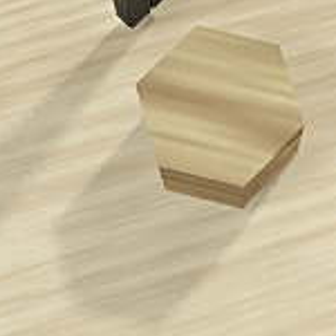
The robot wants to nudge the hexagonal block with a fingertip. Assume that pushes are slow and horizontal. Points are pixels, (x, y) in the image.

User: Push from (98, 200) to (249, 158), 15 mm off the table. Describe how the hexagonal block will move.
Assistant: It slides, and turns counterclockwise by about 50° (seen from above).
